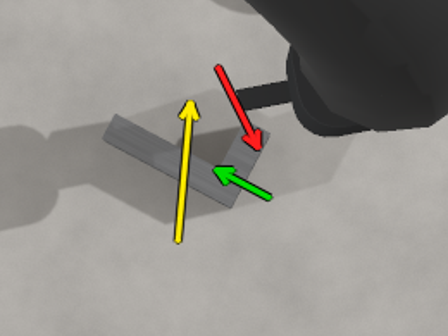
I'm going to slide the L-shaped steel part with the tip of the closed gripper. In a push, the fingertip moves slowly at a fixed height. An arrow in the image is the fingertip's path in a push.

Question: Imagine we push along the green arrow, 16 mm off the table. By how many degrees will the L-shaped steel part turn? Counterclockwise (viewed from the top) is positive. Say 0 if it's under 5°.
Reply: 0
